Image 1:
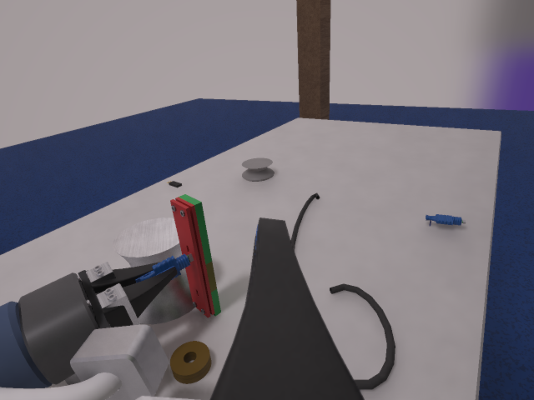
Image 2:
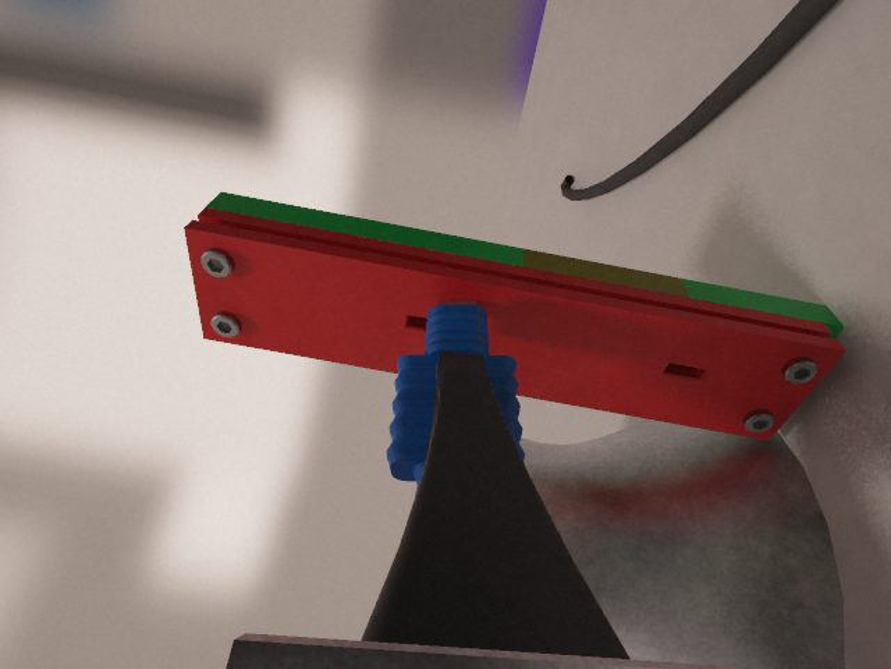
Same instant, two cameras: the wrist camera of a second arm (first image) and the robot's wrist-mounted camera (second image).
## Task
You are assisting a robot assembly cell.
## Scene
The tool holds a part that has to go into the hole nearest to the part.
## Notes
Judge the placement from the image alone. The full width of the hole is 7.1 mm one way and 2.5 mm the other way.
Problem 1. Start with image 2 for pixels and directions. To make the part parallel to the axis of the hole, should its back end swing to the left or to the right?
left
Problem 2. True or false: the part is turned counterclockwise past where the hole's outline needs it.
True
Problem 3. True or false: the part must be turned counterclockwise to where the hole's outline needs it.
False
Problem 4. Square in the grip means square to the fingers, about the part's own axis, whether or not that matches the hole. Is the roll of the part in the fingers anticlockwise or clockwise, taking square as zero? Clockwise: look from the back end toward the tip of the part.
anticlockwise
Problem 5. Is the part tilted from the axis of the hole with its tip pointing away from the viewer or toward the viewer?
toward
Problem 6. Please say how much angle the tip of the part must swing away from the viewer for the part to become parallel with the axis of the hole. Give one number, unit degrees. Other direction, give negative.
7.0
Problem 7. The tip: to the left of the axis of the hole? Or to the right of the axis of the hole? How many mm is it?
right, 5.0 mm
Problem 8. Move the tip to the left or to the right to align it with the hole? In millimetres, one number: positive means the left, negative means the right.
5.0
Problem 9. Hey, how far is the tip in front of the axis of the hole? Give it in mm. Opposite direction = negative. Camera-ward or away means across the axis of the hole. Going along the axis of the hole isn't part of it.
6.1
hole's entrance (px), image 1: [187, 249]
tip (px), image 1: [192, 256]
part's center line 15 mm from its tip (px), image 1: [176, 265]
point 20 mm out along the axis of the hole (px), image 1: [167, 259]
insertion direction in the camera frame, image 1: [0.71, -0.35, 0.61]
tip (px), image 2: [457, 304]
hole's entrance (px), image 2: [426, 325]
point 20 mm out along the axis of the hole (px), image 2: [410, 402]
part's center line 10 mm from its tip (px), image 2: [456, 345]
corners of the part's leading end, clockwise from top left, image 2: [438, 300], [476, 300], [475, 308], [439, 308]
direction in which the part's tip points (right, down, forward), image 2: [0.03, -0.72, 0.70]
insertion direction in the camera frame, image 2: [0.09, -0.62, 0.78]
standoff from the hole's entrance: 0.5 mm
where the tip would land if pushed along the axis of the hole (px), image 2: [457, 303]
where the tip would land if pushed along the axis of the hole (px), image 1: [192, 256]
